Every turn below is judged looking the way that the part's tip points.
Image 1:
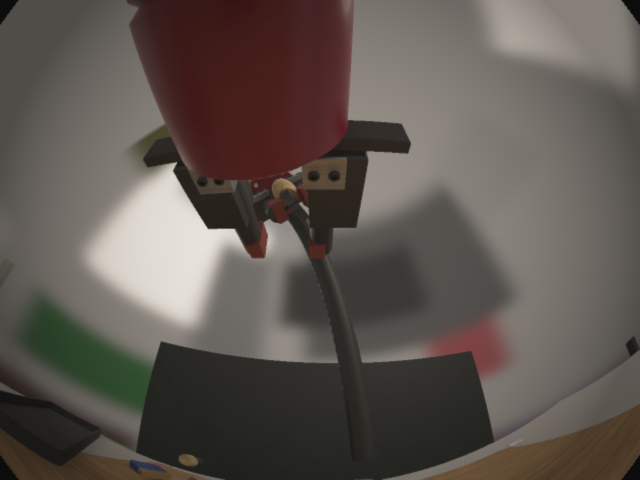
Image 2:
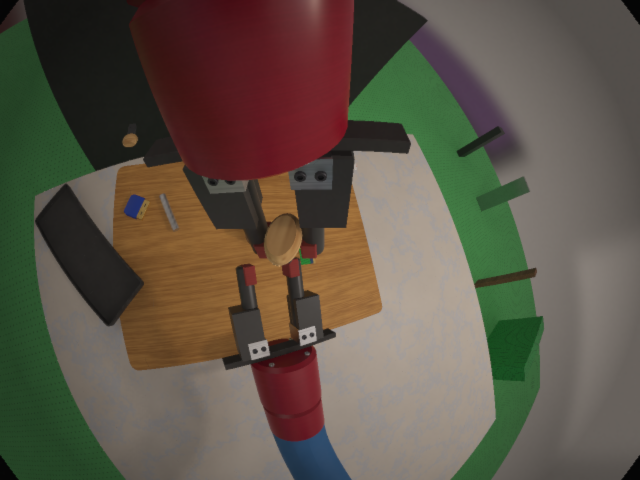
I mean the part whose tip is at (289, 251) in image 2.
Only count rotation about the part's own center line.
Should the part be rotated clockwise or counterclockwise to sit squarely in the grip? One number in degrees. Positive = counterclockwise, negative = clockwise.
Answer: 16
